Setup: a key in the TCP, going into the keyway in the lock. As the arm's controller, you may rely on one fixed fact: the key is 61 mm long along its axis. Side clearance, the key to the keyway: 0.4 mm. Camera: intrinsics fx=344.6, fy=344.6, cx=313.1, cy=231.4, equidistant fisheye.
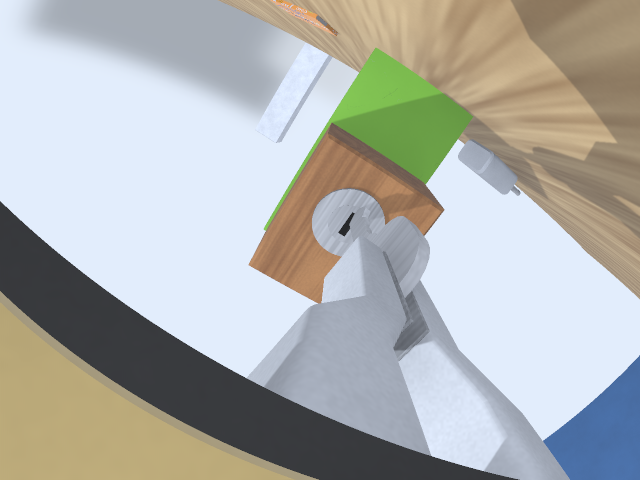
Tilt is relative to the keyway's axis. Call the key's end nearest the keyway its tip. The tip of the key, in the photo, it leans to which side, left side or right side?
left
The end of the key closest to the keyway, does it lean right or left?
It leans left.
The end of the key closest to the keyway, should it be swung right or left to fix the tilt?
It should be swung right.
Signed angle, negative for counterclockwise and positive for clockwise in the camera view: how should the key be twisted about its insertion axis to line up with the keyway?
-4°
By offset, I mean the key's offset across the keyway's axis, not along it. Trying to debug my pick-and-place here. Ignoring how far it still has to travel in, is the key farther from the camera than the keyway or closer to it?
Closer
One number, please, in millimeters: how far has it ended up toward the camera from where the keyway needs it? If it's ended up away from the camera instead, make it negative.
+4.1 mm
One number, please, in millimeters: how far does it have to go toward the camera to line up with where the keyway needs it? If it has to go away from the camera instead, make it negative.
-4.1 mm
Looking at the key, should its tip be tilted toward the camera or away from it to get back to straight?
toward
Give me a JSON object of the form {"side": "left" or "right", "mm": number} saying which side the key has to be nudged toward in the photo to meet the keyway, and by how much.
{"side": "left", "mm": 3.9}
